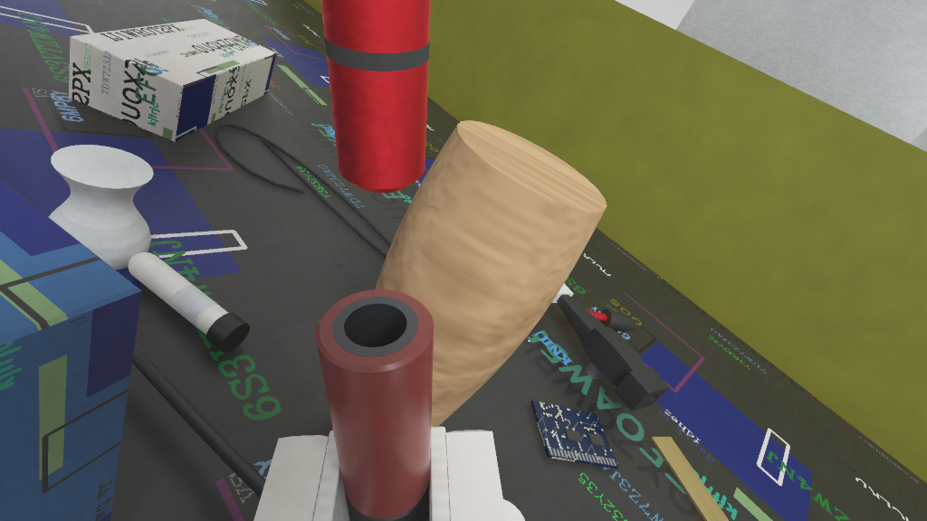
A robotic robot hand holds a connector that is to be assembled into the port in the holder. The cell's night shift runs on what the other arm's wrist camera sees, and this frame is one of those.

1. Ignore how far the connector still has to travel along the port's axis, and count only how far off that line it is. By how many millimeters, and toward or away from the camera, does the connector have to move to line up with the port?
4.7 mm away from the camera.

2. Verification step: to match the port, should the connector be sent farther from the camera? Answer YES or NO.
YES

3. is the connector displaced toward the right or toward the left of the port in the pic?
toward the right

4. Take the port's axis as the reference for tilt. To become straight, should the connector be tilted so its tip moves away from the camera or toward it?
It should be tilted so its tip moves toward the camera.

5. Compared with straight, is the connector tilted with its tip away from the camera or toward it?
It's tilted with its tip away from the camera.

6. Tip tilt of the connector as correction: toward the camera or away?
As correction, the tip should be tilted 5° toward the camera.
